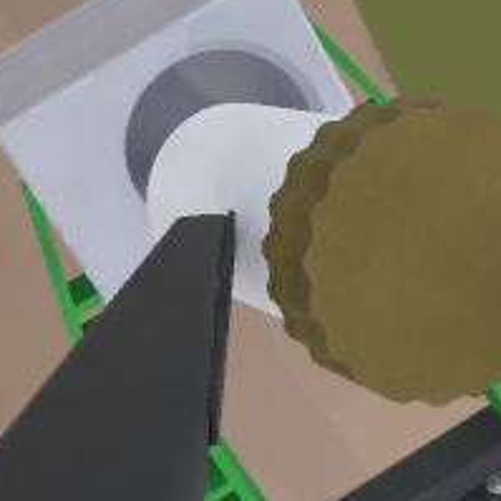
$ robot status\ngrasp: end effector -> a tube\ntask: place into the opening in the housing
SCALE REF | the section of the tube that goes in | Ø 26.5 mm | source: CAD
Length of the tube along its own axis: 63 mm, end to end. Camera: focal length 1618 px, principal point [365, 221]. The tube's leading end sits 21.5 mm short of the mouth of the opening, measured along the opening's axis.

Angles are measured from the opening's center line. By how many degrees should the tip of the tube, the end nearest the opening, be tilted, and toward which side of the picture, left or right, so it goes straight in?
10.2° to the right

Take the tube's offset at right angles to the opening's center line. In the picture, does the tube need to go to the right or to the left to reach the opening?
It needs to go to the right.

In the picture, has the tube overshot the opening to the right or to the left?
It has overshot to the left.

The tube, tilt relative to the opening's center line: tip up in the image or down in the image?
Down
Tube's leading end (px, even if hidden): [234, 195]
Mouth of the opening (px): [223, 147]
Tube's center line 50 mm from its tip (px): [392, 240]
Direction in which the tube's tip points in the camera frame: [-0.43, -0.12, 0.89]
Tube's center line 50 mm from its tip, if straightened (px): [321, 326]
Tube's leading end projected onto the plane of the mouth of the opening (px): [206, 153]
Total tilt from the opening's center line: 14.6°
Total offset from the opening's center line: 2.8 mm
